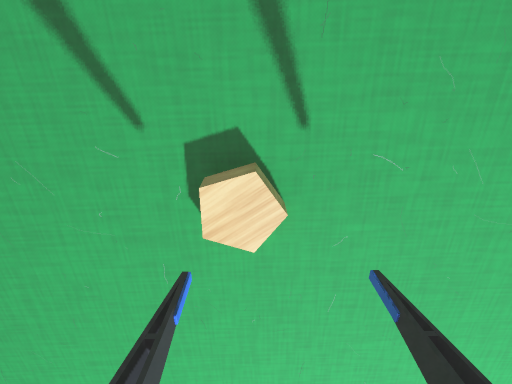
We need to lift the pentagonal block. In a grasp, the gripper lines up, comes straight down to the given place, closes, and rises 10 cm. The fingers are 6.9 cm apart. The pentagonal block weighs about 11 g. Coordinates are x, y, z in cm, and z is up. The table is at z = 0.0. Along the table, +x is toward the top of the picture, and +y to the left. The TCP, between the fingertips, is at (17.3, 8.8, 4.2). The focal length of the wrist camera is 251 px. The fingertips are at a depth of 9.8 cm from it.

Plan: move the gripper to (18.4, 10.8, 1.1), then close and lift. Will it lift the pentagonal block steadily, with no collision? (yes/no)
yes

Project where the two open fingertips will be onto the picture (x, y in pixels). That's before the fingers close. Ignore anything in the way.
(163, 212) and (305, 211)

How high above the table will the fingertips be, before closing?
1.1 cm

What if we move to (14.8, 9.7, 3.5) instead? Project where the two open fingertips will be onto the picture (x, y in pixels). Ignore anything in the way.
(181, 308) and (334, 307)

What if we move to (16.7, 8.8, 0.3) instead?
(209, 234) and (336, 233)

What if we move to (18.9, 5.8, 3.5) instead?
(270, 229) and (446, 228)

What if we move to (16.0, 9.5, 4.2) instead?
(178, 300) and (346, 299)
